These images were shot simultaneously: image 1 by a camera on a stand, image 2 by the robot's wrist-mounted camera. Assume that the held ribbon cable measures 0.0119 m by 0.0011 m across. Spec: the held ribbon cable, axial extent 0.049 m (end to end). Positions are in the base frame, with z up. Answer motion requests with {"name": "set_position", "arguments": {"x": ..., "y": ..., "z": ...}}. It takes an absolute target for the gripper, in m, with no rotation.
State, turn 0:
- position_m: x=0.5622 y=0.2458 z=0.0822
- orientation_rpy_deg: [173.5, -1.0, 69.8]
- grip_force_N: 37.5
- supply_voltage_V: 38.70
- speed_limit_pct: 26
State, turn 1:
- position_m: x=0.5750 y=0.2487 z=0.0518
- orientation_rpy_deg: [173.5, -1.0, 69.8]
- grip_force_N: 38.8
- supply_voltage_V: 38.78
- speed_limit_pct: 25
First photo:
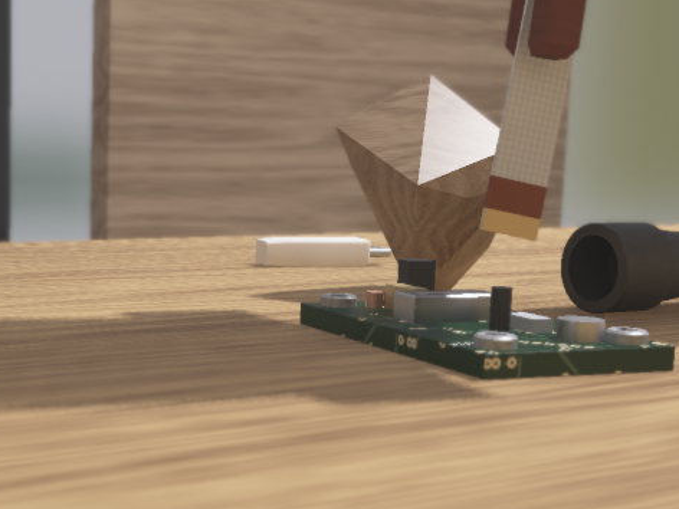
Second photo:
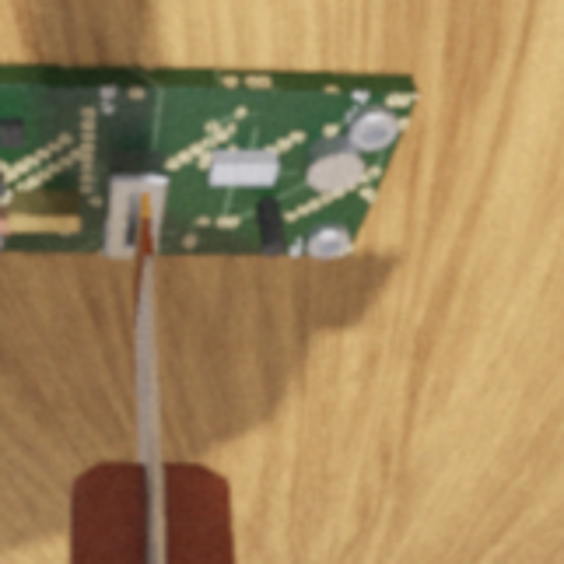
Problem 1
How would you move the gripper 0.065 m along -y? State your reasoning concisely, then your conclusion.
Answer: Now at x=0.5750 y=0.2487 z=0.0518
Move by x=0.0000 y=-0.0650 z=0.0000
x: 0.5750 + 0.0000 = 0.5750
y: 0.2487 - 0.0650 = 0.1837
z: 0.0518 + 0.0000 = 0.0518
So: {"name": "set_position", "arguments": {"x": 0.5750, "y": 0.1837, "z": 0.0518}}
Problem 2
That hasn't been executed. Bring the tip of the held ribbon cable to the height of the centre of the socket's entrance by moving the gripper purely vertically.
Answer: {"name": "set_position", "arguments": {"x": 0.5750, "y": 0.2487, "z": 0.0415}}
